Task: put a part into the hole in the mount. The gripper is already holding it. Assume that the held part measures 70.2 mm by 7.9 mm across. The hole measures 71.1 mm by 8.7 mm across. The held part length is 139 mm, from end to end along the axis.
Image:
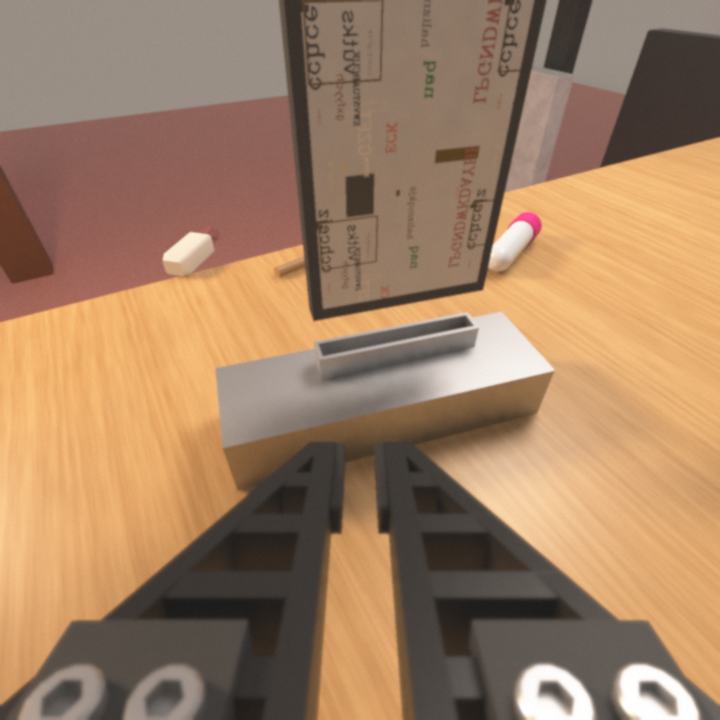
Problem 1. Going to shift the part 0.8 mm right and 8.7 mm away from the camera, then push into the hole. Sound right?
Yes. It's already straight, so go ahead.
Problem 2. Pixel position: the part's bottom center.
x=398, y=299
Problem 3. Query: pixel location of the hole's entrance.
x=398, y=334
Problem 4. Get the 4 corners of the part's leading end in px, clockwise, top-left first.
x=309, y=309, x=474, y=280, x=483, y=290, x=313, y=321
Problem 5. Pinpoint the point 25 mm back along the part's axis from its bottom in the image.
x=402, y=241
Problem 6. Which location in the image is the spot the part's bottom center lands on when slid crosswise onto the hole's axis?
x=401, y=287
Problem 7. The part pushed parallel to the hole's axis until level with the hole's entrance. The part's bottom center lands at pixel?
x=395, y=347
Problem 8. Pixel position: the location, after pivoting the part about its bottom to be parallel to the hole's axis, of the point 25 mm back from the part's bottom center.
x=402, y=241
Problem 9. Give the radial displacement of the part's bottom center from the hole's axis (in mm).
8.7
